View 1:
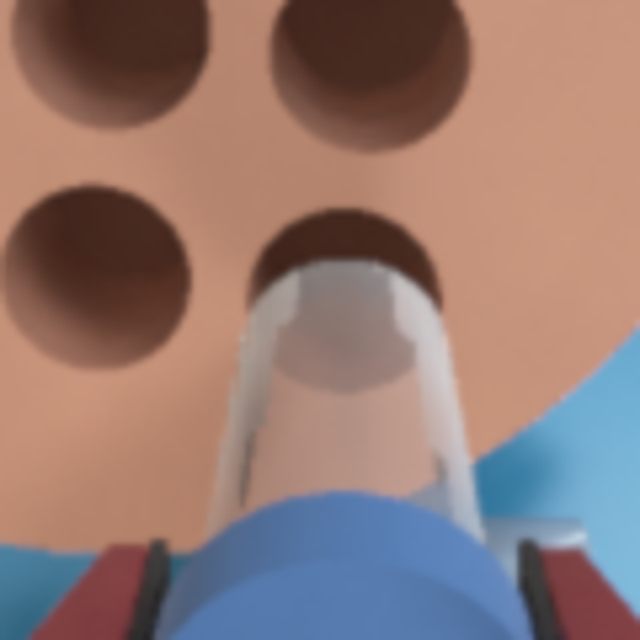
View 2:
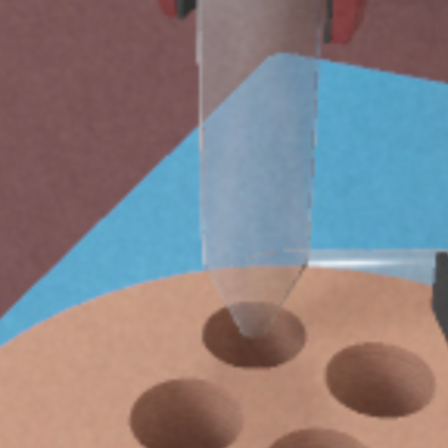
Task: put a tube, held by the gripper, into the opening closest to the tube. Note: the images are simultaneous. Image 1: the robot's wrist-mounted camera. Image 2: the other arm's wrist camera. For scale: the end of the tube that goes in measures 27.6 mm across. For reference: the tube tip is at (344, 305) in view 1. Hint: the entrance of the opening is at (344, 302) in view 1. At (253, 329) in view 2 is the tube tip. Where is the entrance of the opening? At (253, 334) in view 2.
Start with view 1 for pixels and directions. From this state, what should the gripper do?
It's lined up and straight, so guide it straight in.
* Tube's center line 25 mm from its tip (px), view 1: (344, 362)
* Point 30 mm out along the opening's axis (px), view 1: (344, 371)
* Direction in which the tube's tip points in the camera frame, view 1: [0.01, -0.39, 0.92]
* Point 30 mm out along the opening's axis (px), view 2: (255, 243)
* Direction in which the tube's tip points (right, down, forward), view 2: [0.03, 0.83, 0.56]
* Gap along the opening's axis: 1.5 mm
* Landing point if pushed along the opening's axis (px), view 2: (253, 334)
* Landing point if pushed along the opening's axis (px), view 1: (344, 302)
